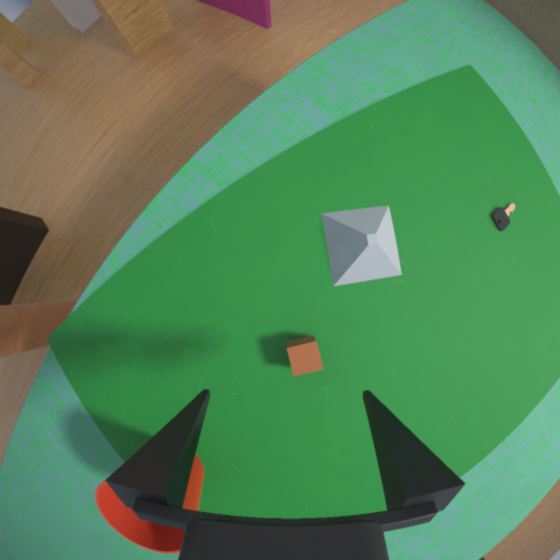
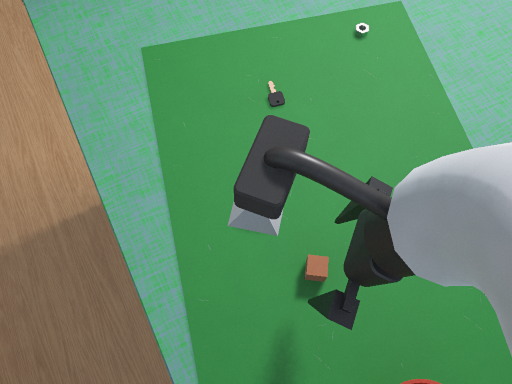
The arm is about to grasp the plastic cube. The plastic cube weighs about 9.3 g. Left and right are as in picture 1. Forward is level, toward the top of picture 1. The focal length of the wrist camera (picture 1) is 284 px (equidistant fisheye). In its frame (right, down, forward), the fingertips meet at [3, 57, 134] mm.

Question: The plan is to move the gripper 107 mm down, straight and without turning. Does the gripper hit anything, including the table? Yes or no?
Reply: Yes

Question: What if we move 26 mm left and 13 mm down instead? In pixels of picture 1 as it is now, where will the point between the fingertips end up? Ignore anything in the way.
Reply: [239, 384]

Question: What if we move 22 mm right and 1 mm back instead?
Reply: [329, 396]

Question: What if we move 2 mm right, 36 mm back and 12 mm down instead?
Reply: [289, 441]
